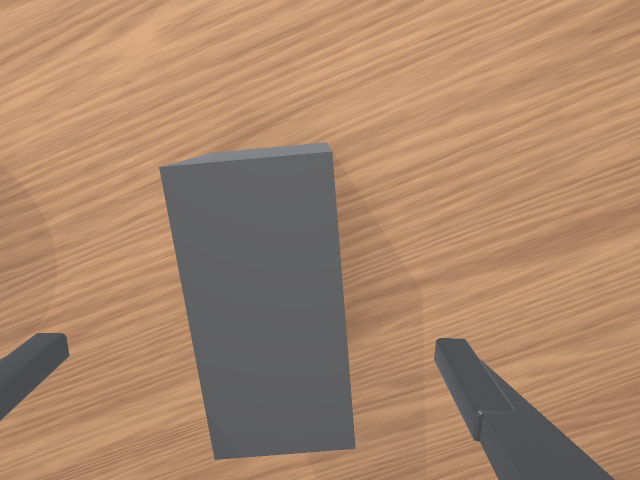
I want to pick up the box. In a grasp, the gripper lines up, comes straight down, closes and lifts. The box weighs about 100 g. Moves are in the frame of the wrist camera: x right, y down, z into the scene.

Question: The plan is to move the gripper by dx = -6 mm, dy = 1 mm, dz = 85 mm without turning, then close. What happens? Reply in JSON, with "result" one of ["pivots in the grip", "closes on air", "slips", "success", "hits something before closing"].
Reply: {"result": "success"}

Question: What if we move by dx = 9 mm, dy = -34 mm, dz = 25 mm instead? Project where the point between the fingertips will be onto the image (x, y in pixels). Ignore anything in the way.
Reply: (293, 225)

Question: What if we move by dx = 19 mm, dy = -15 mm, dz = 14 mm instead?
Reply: (321, 284)
